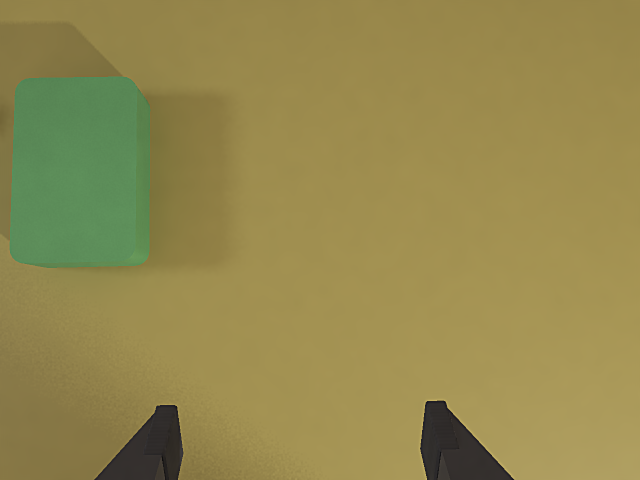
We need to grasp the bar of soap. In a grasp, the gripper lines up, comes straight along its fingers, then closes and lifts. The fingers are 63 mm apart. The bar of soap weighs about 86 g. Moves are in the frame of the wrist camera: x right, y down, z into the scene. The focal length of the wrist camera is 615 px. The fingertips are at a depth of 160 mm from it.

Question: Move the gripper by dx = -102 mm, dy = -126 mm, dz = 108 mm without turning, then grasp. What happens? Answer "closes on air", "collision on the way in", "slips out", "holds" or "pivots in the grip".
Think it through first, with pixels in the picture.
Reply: Open fingertips: (1, 62) and (147, 62)
Their height above the table: 31 mm
Way in: clear.
Between the pads: nothing. They close 3 mm short of it.
Answer: closes on air
